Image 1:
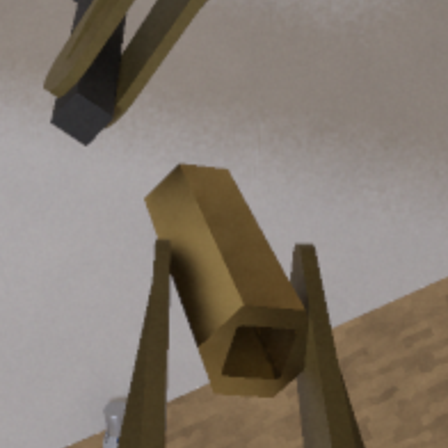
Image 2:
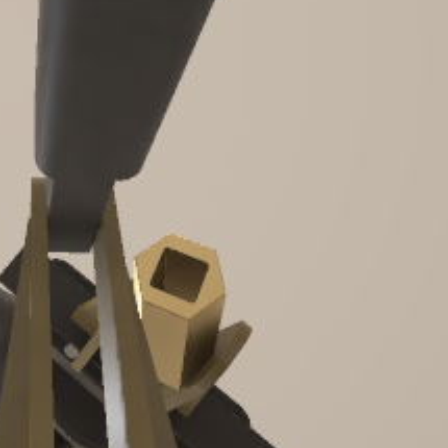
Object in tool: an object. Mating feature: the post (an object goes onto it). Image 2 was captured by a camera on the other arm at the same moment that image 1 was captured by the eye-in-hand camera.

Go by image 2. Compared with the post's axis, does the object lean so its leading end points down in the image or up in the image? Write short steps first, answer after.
Leading end at (179, 274)
30 mm back along its center line: (173, 328)
If it were straight, that would be at (158, 297)
The difference has a component of 31.9 px down in the image
At about 4.34 px/mm, that's 31.9 / 4.34 = 7.4 mm
Its rear end leans asin(7.4 / 30) = 14° that way, so its leading end points up in the image
So: up
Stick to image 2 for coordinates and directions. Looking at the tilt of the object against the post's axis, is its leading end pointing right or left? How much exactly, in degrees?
5 degrees left
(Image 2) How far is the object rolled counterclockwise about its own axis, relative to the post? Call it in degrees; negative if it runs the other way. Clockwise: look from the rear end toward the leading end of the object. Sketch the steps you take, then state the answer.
Across its leading end, its midline runs from (137, 257) to (223, 292)
Matched to the post, that would run from (134, 274) to (225, 274)
So it's rolled about 25° counterclockwise
So: 25
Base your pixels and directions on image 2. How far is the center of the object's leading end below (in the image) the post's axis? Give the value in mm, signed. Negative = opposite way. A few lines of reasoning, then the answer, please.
Leading end at (179, 274), post at (66, 228)
Gap along the axis ≈ 12.7 mm
Pushed straight on, it lands at (190, 262)
Its miss has a component of 35.5 px down in the image
Scale that way ≈ 5.04 px/mm
Offset = 35.5 / 5.04 = 7.0 mm
So: 7.0
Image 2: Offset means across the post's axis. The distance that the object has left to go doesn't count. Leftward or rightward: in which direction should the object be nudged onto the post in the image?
Leftward
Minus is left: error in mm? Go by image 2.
23.8 mm
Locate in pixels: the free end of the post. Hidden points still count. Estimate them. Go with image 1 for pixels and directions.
(81, 120)
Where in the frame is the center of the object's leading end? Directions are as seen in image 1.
(192, 203)
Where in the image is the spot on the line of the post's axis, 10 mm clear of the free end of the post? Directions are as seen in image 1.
(76, 149)
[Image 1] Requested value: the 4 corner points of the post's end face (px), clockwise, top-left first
(76, 92), (114, 117), (86, 147), (49, 122)
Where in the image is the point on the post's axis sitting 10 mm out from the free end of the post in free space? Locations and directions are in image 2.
(64, 240)
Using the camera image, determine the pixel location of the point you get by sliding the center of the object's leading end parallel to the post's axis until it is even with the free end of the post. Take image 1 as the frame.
(192, 164)
